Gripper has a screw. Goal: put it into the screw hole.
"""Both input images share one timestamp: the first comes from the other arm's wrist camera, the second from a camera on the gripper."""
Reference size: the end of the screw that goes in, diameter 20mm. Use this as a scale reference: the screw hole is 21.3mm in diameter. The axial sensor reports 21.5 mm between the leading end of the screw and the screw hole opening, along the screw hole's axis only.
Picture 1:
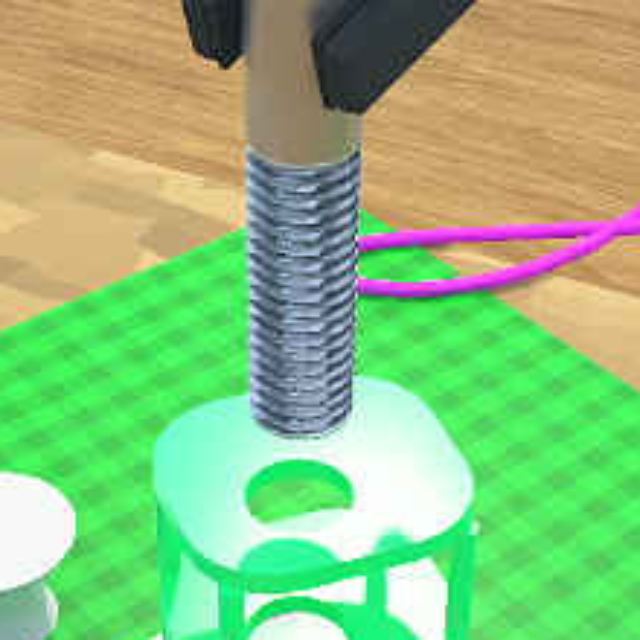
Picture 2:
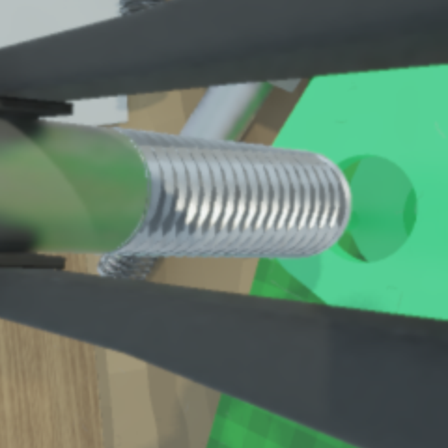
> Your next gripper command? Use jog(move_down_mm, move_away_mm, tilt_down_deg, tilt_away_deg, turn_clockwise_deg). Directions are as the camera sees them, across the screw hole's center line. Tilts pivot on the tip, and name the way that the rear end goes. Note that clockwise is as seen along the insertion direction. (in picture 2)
jog(-0.1, 0.0, 0, 0, 0)
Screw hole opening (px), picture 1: (299, 495)
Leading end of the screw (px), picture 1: (300, 408)
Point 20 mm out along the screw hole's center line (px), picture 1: (300, 414)
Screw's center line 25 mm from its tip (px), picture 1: (301, 299)
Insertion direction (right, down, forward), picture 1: [-0.02, 0.81, 0.58]
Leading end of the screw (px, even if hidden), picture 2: (304, 205)
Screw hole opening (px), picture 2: (363, 208)
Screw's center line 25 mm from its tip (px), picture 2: (224, 199)
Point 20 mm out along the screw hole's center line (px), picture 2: (308, 204)
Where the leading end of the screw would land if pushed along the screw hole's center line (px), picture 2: (363, 209)
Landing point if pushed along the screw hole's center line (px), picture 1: (299, 495)

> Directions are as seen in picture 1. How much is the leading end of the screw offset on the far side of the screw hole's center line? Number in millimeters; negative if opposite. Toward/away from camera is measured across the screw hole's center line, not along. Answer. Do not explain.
-0.1
